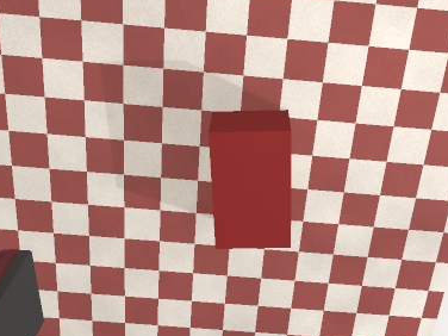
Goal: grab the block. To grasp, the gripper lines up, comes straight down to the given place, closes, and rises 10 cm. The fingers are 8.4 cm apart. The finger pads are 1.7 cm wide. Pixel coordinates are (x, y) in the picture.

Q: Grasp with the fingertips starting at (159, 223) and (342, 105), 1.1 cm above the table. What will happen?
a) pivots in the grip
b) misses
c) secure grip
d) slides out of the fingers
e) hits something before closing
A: c
